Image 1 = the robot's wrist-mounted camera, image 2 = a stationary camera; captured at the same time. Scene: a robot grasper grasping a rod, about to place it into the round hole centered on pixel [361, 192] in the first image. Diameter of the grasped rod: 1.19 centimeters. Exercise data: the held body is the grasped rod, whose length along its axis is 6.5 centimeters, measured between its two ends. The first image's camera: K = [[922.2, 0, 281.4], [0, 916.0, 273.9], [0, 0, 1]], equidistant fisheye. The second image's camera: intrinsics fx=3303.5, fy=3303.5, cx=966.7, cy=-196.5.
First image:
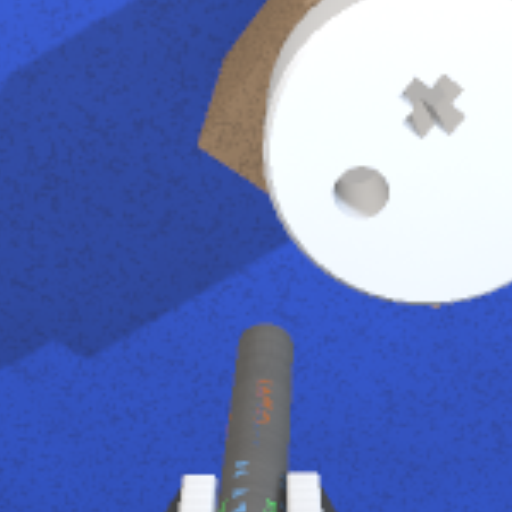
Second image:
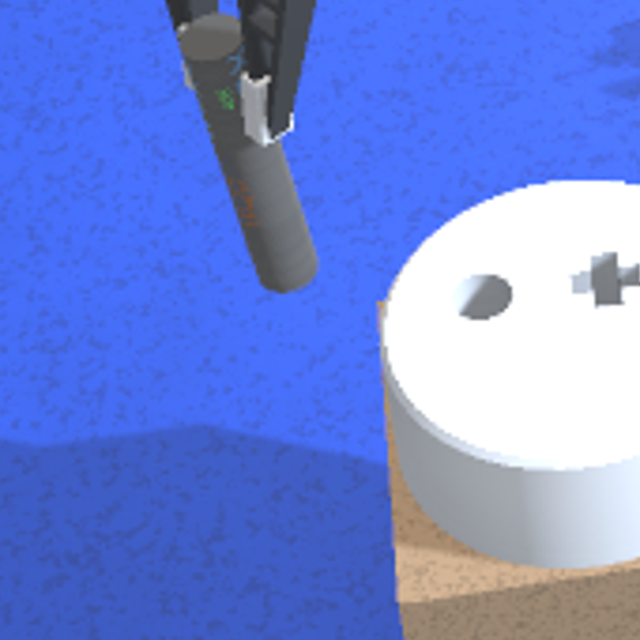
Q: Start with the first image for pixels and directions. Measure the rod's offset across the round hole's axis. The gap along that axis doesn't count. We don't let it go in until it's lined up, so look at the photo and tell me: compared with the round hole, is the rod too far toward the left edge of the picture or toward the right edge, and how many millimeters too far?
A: Toward the left edge, 22.5 mm
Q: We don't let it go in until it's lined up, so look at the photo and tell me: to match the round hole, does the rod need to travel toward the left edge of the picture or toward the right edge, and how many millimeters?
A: Toward the right edge, 22.5 mm
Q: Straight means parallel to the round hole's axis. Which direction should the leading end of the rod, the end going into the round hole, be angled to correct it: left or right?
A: left
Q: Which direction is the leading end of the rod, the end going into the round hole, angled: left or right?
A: right
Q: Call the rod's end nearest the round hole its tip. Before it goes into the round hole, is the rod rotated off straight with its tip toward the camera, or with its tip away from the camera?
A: It's rotated with its tip toward the camera.
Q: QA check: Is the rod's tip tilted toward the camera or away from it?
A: The tip is tilted 4.6° toward the camera.
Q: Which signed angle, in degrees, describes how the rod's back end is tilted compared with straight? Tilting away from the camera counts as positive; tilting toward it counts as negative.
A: +4.6°
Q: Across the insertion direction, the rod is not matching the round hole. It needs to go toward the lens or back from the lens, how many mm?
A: Toward the lens, 28.1 mm.
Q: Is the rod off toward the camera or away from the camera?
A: away from the camera
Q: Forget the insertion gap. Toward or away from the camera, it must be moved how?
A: Toward the camera
